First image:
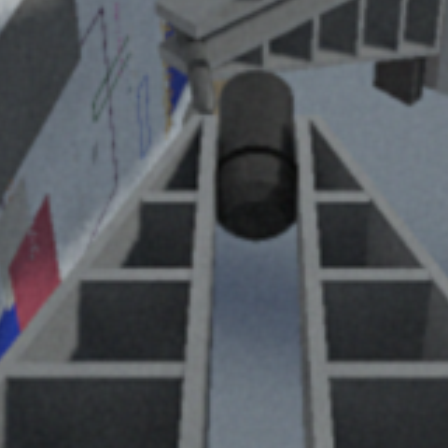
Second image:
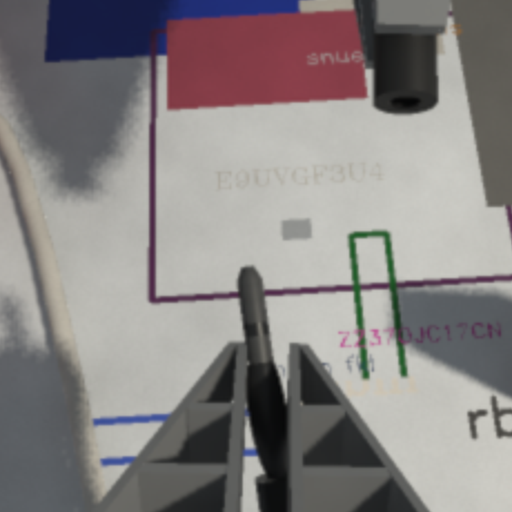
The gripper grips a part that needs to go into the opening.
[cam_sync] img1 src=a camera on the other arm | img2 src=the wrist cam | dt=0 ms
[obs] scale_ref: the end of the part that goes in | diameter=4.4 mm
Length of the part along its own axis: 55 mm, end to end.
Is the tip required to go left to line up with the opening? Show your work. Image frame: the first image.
Tip at x=207, y=114, opening at x=256, y=99
Gap along the axis ≈ 26.3 mm
Pushed straight in, it lands at x=200, y=223
Its miss has a component of 51.2 px left
Scale that way ≈ 6.65 px/mm
Offset = 51.2 / 6.65 = 7.7 mm
Answer: no
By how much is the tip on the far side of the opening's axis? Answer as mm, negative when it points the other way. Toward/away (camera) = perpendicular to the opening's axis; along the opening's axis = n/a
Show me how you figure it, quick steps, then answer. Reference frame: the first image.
The first image: tip at x=207, y=114, opening at x=256, y=99
The second image: tip at x=247, y=266, opening at x=405, y=102
Let g be the gap along the axis, d the offset away from the first image's camera, and s the offset to the right in the first image
s ≈ -7.7 mm
In the first image it looks -2.7 mm out along the axis: 0.64 g - 0.77 d - 0.03 s = -2.7
In the second image it looks 26.1 mm out along the axis: 0.93 g - 0.04 d - 0.37 s = 26.1
Solving: g = 26.1 mm, d = 25.5 mm
Answer: 25.5
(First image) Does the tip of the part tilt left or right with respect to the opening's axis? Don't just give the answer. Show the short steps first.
Tip at x=207, y=114
10 mm back along its center line: x=198, y=73
If it were straight, that would be at x=209, y=79
The difference has a component of 10.3 px left
At about 5.43 px/mm, that's 10.3 / 5.43 = 1.9 mm
Its back end leans asin(1.9 / 10) = 11° that way, so its tip points right
Answer: right
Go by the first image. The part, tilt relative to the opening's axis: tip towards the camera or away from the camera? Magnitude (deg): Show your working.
Tip at x=207, y=114
10 mm back along its center line: x=198, y=73
If it were straight, that would be at x=209, y=79
The difference has a component of 6.6 px towards the camera
At about 4.26 px/mm, that's 6.6 / 4.26 = 1.5 mm
Its back end leans asin(1.5 / 10) = 9° that way, so its tip points away from the camera
Answer: 9° away
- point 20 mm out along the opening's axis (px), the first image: x=256, y=18
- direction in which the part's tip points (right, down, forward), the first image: [0.18, 0.70, -0.69]
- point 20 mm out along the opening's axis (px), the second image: x=405, y=221
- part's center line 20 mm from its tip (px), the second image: x=263, y=384
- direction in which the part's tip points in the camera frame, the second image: [-0.14, -0.99, 0.00]
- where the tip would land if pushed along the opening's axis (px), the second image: x=252, y=117
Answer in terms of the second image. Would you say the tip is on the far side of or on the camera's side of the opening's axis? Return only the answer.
far side
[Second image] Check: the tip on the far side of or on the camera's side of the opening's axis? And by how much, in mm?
7.1 mm to the far side
